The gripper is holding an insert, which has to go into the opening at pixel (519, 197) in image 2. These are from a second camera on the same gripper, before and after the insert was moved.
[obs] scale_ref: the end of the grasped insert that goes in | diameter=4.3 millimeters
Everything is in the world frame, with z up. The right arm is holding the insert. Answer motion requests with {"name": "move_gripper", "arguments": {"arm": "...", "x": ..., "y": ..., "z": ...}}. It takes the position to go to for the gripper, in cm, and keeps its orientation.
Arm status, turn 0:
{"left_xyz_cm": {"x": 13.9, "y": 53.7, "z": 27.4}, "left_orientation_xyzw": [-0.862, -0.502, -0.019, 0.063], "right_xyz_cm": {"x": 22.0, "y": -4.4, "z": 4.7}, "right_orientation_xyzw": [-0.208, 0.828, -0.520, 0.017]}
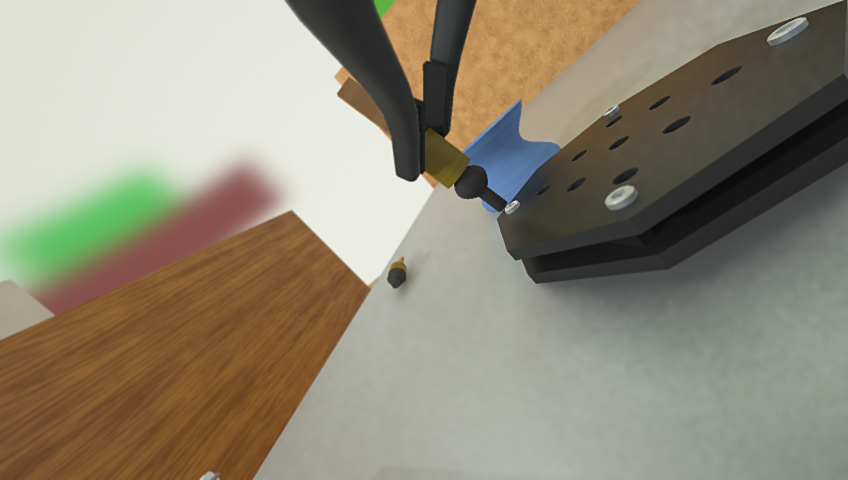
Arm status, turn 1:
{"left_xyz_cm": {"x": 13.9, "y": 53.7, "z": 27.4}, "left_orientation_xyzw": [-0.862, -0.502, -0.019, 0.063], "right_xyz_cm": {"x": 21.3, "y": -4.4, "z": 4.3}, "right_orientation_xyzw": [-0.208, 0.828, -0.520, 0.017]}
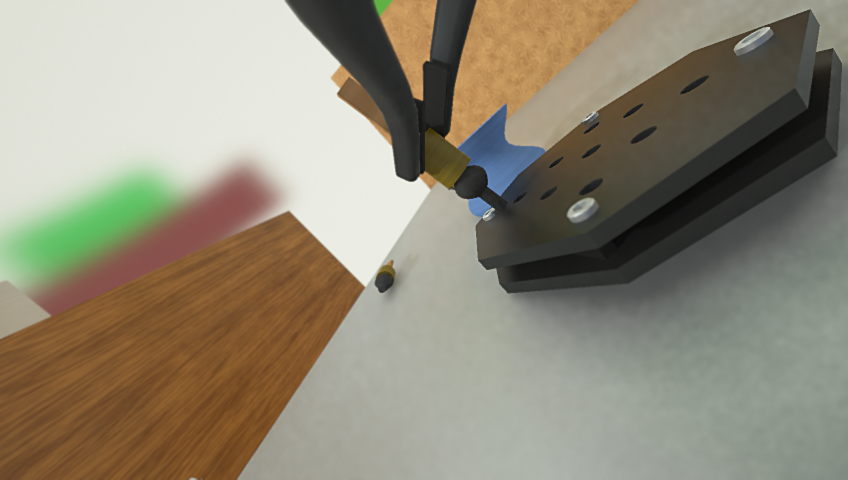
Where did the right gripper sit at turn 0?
{"x": 22.0, "y": -4.4, "z": 4.7}
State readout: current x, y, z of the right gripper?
{"x": 21.3, "y": -4.4, "z": 4.3}
